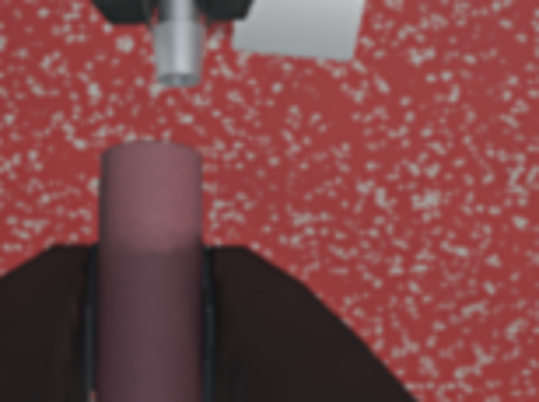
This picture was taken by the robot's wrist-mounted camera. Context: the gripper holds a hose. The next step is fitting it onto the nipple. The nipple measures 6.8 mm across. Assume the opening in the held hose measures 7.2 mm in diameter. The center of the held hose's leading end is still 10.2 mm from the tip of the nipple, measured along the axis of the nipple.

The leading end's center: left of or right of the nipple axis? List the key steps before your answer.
Leading end at [151, 156], nipple at [178, 80]
Gap along the axis ≈ 10.2 mm
Pushed straight on, it lands at [151, 74]
Its miss has a component of 27.1 px left
Scale that way ≈ 8.32 px/mm
Offset = 27.1 / 8.32 = 3.3 mm
=> left
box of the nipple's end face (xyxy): [156, 72, 200, 88]
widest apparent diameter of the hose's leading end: 103 px
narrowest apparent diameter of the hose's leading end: 32 px
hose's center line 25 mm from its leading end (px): [148, 367]
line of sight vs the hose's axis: 72°
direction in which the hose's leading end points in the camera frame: [0.02, -0.95, 0.32]
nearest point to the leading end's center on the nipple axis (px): [178, 160]
